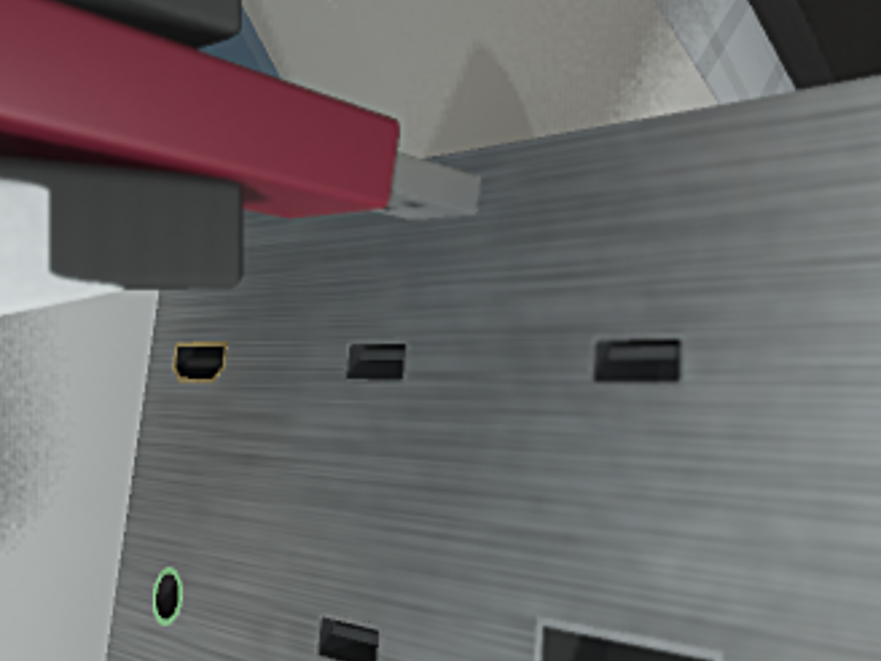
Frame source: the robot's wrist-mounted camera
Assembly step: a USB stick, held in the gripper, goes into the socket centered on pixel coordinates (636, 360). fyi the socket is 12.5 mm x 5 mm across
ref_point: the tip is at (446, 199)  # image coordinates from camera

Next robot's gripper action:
Tilt the USB stick's tail end 2° toward the viewer, pivoting on its tip. Twist it 2° anticlockwise, as seen from its tail end. Shift the USB stick 1.50 cm toward the bottom of the picture and 2.48 cm toward the viewer. Then guide it straight in.
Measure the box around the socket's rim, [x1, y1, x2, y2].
[593, 338, 682, 383]
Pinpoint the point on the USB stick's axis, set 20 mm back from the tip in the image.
(262, 150)
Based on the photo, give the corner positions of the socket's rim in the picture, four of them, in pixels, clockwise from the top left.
(595, 339), (682, 338), (680, 383), (593, 382)
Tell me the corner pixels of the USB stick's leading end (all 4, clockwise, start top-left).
(417, 184), (482, 176), (477, 214), (412, 220)
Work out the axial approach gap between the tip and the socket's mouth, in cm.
0.95
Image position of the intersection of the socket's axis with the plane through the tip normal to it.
(576, 358)
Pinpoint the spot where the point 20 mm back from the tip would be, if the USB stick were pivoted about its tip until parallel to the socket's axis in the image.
(265, 154)
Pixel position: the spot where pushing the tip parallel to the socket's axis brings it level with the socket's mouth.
(510, 214)
